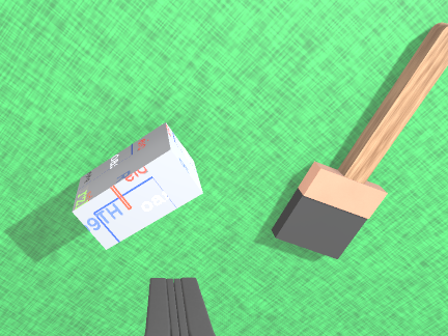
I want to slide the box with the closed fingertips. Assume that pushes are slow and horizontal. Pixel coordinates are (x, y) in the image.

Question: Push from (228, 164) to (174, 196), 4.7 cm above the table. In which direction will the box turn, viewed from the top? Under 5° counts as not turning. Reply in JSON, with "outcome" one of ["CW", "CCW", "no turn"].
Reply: {"outcome": "CW"}
